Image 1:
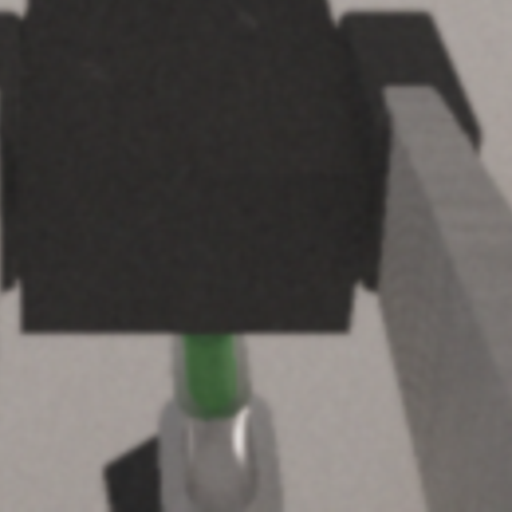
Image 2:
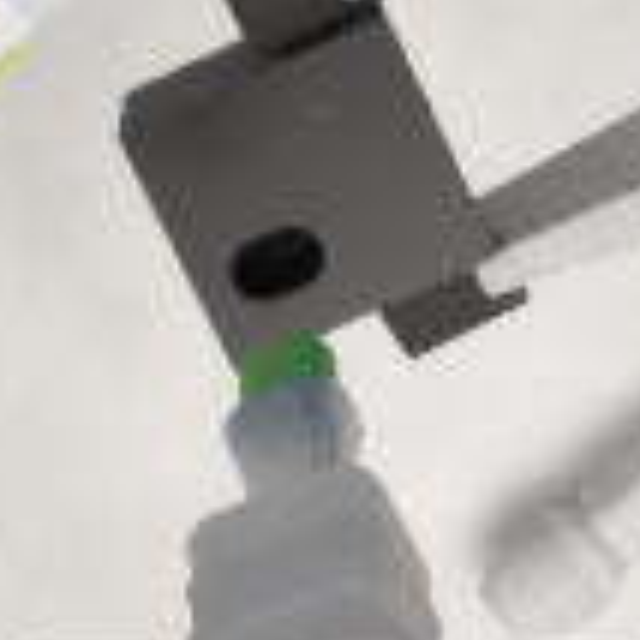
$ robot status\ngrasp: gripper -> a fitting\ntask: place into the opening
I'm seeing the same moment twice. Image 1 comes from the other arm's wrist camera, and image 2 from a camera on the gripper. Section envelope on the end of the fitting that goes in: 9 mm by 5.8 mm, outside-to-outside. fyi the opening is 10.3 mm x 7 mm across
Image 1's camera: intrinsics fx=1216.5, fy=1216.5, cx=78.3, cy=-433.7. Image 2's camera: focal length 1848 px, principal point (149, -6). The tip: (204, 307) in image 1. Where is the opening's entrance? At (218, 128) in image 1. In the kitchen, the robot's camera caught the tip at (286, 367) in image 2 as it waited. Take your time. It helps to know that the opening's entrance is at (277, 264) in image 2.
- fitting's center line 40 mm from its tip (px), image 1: (223, 502)
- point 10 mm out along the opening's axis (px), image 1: (214, 196)
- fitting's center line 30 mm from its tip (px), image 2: (308, 565)
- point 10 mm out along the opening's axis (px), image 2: (281, 297)
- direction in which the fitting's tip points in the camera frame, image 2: [0.02, -0.29, 0.96]
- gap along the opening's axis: 28 mm
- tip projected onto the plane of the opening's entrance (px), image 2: (274, 263)
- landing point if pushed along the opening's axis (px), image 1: (216, 126)
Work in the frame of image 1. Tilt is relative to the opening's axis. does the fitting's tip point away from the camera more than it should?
no
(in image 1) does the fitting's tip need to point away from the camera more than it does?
yes
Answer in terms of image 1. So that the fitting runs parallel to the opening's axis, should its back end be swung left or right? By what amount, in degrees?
left, 5.6°
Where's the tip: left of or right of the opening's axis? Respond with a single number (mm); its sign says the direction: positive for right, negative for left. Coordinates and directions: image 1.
0
